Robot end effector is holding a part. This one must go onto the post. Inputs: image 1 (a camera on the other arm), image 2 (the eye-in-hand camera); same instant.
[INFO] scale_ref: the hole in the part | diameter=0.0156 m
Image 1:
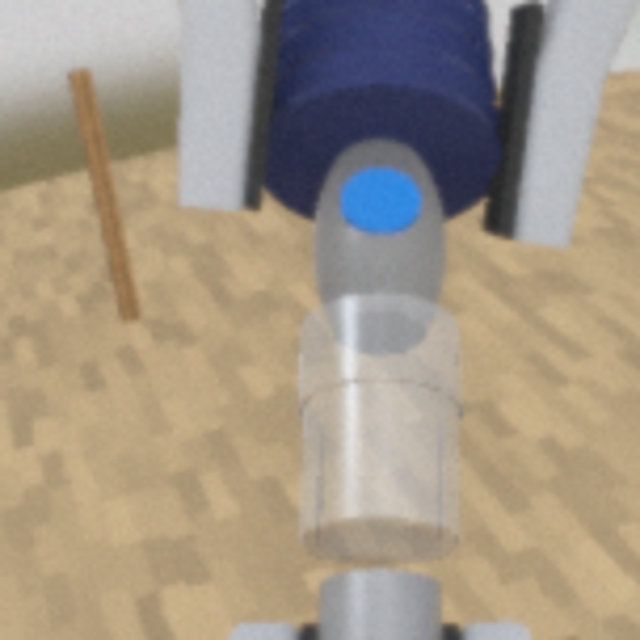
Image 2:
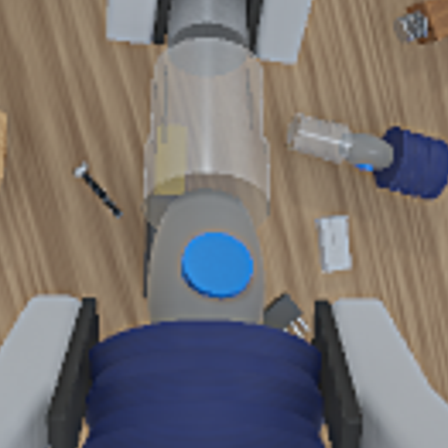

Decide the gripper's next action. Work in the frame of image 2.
It's lined up and straight, so guide it straight on.
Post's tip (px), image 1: (380, 587)
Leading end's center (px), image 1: (380, 544)
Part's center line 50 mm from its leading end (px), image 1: (379, 211)
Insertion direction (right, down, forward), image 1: [-0.01, 0.97, -0.25]
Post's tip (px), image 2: (207, 50)
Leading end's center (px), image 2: (207, 73)
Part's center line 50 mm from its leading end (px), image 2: (205, 319)
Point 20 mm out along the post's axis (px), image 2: (207, 135)
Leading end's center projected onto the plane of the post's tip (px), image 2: (207, 51)
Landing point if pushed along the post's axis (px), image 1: (380, 587)

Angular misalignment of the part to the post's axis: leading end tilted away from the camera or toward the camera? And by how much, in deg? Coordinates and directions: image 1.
0°
